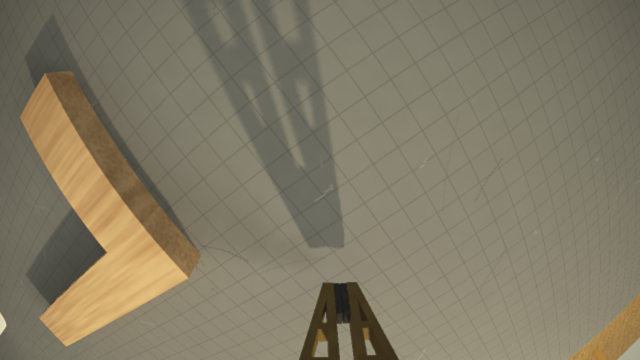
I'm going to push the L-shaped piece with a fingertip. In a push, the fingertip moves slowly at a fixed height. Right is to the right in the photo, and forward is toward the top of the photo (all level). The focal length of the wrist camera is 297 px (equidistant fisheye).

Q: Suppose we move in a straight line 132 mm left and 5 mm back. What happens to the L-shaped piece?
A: It slides along with almost no turn.

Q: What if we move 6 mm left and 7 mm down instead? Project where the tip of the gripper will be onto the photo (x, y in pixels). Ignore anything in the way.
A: [323, 277]

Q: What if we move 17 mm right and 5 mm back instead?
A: [381, 296]
